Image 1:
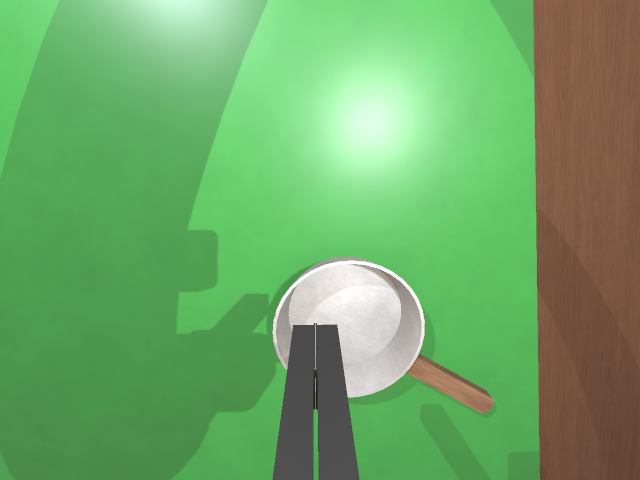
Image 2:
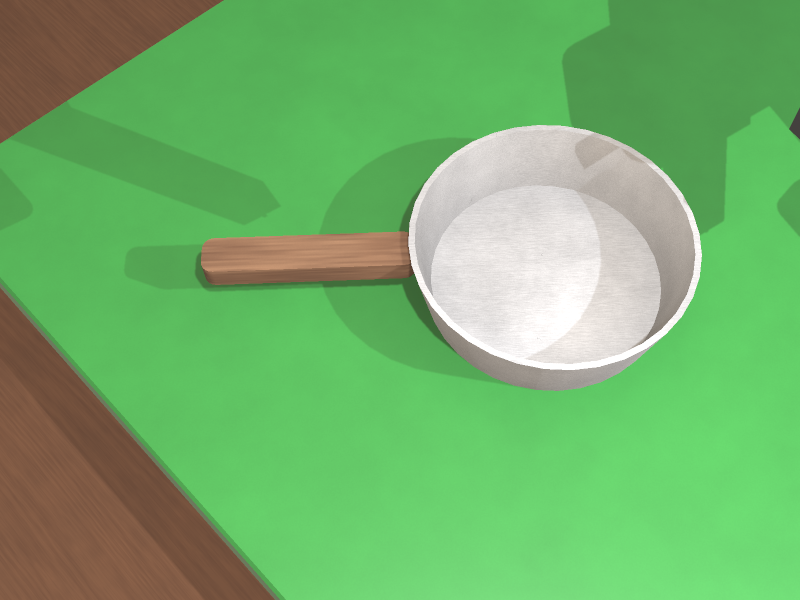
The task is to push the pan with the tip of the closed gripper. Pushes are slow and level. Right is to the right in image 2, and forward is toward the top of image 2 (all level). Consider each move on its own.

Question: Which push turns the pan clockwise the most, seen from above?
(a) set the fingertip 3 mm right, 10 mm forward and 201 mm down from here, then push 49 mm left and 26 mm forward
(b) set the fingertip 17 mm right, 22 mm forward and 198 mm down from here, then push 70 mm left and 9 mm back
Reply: (b)

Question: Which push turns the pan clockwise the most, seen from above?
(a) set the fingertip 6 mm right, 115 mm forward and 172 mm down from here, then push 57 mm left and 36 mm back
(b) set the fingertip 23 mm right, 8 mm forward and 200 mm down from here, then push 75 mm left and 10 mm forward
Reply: (b)

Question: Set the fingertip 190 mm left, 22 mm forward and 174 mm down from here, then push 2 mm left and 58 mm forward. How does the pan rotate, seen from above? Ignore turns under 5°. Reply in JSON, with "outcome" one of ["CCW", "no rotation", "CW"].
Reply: {"outcome": "CW"}

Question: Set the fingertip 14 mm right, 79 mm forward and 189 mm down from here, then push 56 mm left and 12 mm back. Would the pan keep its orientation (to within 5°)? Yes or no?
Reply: Yes
